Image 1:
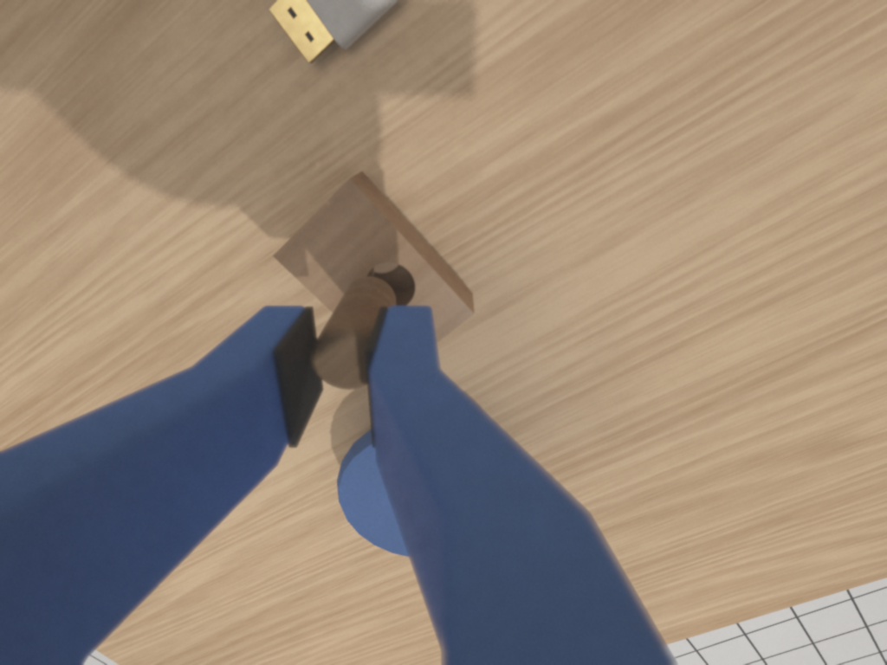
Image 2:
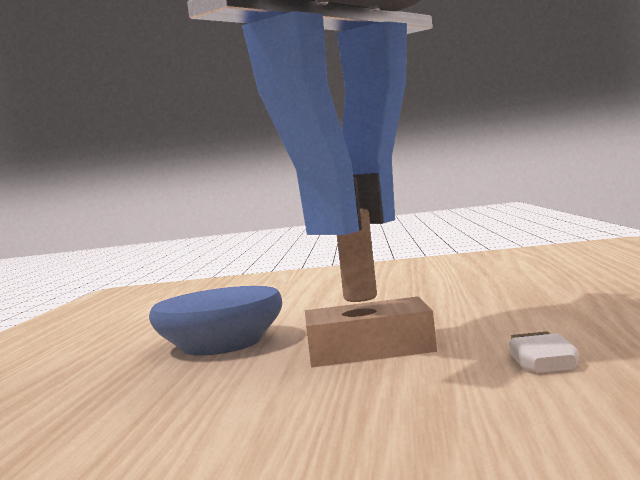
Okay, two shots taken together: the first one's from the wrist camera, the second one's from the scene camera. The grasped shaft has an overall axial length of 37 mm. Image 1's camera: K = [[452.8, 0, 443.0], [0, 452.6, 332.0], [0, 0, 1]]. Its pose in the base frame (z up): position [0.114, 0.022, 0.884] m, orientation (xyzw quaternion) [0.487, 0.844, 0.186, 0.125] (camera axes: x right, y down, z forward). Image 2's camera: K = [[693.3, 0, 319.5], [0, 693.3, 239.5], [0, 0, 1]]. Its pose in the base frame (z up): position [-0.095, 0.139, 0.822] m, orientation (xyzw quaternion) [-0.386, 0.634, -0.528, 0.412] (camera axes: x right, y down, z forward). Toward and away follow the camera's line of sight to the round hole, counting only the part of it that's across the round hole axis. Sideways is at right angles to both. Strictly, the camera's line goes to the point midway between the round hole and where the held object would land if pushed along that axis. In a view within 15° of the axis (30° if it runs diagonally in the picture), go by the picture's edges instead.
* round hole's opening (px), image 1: (390,286)
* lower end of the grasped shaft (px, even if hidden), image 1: (370,299)
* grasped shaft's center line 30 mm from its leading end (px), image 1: (350,347)
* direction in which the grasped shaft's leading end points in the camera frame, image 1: [0.00, -0.41, 0.91]
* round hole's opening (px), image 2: (359,312)
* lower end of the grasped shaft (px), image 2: (360,298)
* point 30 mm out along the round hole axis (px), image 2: (351,240)
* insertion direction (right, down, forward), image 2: [0.12, 0.99, 0.10]
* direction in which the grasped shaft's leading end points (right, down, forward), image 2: [0.11, 0.98, 0.14]
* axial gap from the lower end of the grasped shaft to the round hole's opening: 4.9 mm
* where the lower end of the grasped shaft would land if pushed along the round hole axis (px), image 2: (361,309)
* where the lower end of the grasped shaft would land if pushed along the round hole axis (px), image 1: (373,293)
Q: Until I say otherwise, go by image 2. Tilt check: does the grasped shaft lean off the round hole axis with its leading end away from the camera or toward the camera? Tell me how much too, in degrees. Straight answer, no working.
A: away, 2°
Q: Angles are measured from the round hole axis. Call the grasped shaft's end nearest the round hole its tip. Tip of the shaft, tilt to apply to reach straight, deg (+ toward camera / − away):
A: 2°
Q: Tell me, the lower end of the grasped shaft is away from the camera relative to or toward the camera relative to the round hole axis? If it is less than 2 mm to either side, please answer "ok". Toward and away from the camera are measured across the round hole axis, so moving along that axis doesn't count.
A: away
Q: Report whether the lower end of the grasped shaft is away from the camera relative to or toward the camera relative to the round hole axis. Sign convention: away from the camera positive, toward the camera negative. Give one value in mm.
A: +5.1
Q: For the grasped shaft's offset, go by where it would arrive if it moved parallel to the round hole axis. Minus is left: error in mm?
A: 1.2 mm
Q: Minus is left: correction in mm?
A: -1.2 mm
